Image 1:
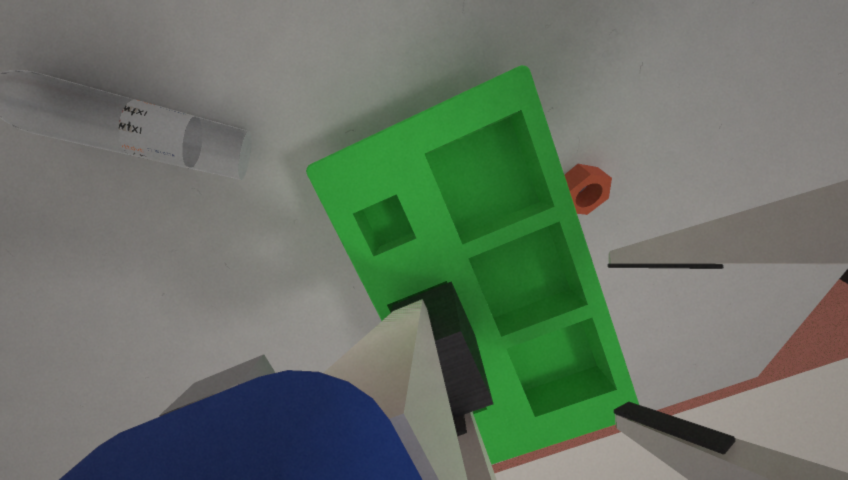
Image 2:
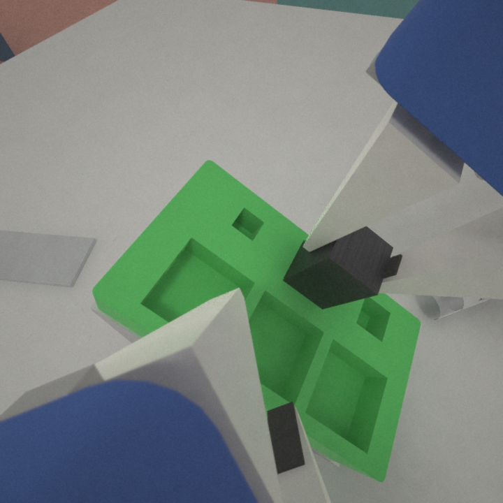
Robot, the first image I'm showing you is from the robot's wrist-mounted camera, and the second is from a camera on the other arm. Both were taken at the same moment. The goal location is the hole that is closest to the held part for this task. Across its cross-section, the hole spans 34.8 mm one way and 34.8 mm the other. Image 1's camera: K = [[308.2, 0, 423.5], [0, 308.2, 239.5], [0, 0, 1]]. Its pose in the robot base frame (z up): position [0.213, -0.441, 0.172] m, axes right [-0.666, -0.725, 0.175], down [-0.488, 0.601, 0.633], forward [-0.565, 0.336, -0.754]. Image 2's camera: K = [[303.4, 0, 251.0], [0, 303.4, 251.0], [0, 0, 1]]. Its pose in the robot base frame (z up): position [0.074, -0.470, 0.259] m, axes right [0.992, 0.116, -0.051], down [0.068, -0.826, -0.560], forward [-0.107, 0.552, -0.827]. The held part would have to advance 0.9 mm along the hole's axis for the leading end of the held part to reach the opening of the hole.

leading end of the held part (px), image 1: (434, 320)
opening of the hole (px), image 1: (429, 320)
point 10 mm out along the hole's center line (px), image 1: (429, 330)
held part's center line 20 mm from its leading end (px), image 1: (435, 340)
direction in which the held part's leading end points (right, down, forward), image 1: [0.02, -0.23, 0.97]
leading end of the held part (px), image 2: (312, 275)
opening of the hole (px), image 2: (313, 272)
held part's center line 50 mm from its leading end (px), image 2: (363, 252)
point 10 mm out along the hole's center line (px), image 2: (321, 268)
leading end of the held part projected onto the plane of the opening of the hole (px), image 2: (311, 275)
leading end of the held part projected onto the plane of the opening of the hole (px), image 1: (434, 319)
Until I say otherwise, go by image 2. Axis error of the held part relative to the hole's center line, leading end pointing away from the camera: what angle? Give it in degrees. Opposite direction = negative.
0.0
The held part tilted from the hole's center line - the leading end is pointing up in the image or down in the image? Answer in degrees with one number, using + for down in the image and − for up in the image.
0.0
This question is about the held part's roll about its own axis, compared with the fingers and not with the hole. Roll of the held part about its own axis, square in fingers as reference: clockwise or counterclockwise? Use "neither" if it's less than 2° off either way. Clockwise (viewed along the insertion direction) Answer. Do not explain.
neither
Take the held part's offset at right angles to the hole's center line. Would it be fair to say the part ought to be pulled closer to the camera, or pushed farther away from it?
pushed
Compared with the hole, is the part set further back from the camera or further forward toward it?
Further forward
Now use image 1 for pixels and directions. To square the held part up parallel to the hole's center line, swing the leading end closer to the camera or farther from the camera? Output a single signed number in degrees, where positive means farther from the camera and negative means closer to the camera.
0.0
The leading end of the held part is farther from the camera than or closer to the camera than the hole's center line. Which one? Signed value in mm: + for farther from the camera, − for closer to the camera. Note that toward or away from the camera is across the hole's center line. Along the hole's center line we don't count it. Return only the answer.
-0.7
